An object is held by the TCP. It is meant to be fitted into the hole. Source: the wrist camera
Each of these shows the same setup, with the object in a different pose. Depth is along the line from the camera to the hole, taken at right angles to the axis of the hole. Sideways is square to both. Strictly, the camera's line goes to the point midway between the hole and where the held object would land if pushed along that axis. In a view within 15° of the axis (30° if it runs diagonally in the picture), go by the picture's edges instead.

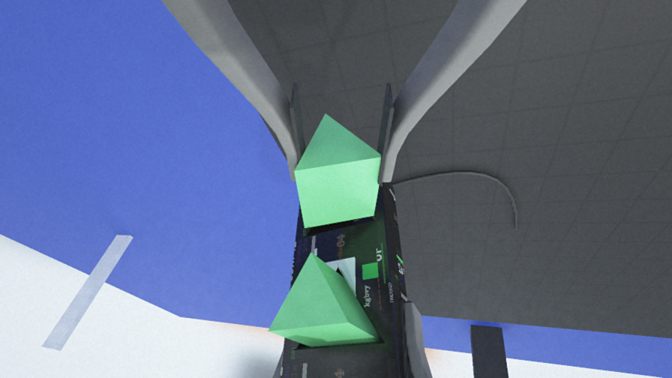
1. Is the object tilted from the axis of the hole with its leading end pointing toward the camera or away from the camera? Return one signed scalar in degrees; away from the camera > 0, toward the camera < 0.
16
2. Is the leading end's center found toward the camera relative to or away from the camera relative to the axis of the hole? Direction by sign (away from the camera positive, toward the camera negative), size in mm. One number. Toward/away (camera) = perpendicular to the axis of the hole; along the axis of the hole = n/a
-7.0
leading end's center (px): [335, 205]
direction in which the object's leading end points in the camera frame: [0.01, 0.59, 0.81]

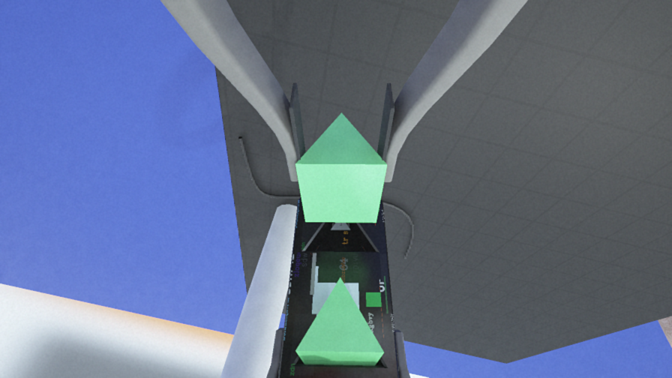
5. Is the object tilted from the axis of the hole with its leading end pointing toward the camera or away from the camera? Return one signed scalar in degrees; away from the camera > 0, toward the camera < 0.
0
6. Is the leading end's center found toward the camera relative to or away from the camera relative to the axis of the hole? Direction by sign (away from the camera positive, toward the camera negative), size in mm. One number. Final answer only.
0.0
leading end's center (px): [340, 205]
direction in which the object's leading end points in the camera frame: [0.01, 0.59, 0.81]

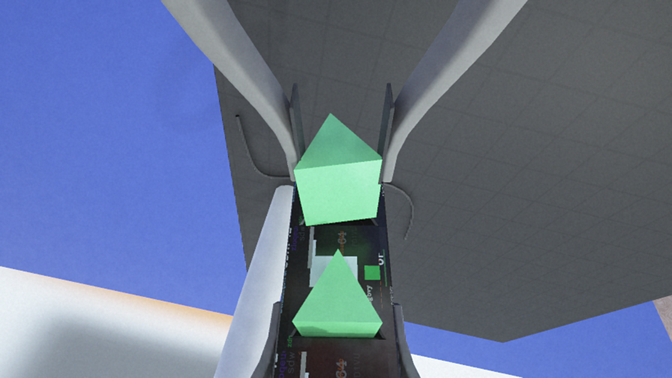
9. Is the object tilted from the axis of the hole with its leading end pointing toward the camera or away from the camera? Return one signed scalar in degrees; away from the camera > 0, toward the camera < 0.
-2
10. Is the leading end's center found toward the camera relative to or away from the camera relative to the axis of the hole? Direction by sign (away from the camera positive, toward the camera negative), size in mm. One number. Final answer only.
-8.8
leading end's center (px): [338, 204]
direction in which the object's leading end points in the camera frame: [0.03, 0.58, 0.82]

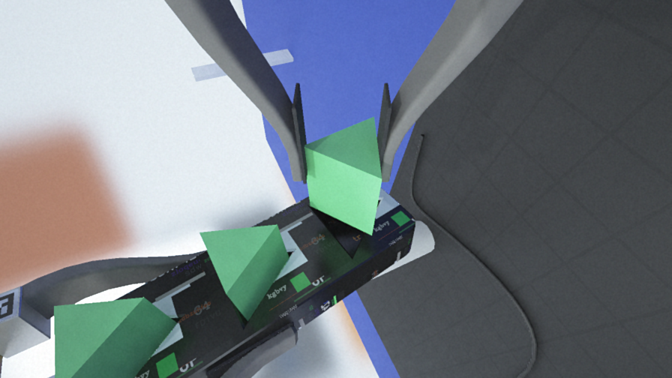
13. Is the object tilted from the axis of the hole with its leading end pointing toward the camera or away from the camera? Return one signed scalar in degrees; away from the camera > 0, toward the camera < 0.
6
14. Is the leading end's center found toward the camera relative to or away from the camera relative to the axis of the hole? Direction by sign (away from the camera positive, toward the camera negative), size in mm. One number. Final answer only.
-0.1
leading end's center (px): [349, 205]
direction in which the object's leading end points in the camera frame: [0.01, 0.59, 0.81]
